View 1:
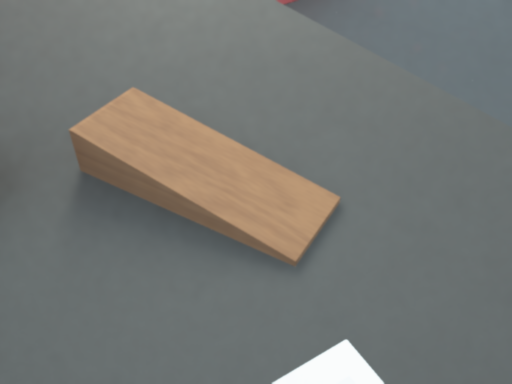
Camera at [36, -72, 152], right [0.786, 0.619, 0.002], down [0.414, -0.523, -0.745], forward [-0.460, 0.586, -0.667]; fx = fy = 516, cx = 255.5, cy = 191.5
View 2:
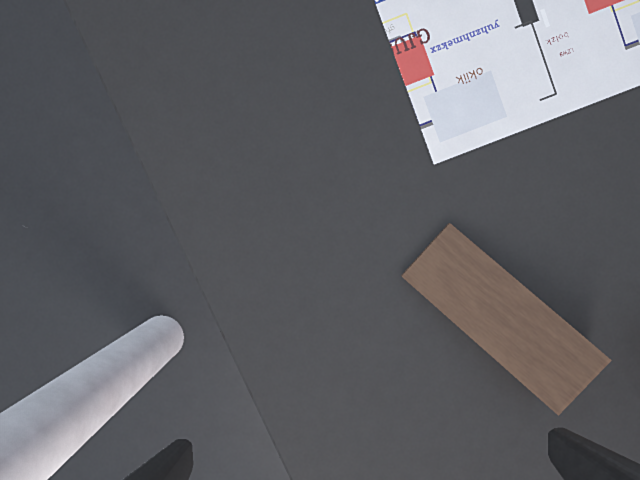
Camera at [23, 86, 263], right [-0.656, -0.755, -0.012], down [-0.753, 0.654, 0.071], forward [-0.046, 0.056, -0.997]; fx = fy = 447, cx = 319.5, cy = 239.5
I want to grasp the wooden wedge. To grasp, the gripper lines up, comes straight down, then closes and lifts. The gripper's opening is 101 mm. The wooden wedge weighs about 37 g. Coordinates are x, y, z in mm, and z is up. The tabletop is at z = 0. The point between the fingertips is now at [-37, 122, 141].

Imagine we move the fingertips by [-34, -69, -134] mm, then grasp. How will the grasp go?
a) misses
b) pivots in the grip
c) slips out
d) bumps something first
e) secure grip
c
